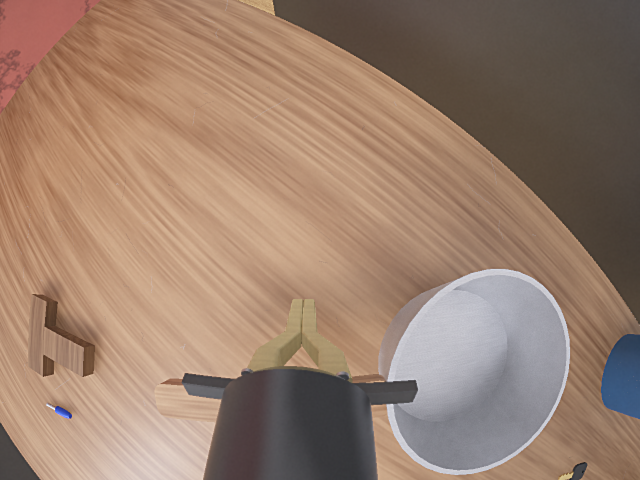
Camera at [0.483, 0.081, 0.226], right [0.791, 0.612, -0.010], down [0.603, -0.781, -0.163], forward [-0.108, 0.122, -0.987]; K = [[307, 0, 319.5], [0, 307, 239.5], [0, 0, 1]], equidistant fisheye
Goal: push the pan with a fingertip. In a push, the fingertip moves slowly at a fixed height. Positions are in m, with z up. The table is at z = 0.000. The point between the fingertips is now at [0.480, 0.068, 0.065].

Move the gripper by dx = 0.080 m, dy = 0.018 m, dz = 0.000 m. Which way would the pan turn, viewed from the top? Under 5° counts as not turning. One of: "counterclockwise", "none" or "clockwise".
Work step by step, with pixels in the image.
The push goes from [303, 307] to [440, 365].
In the image, it goes mostly right.
The center of mass is at [452, 367]. Projected to the push's height, it's at [477, 381].
The push's line passes through the center of mass.
Pushing right, through the center of mass, slides it with almost no turn.
Answer: none

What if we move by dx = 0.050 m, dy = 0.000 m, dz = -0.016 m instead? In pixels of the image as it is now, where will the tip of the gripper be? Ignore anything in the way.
[373, 357]

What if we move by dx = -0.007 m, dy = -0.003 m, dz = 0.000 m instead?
[289, 302]

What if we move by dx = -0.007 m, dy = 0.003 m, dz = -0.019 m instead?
[300, 294]

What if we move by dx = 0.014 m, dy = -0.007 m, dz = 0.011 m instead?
[316, 338]
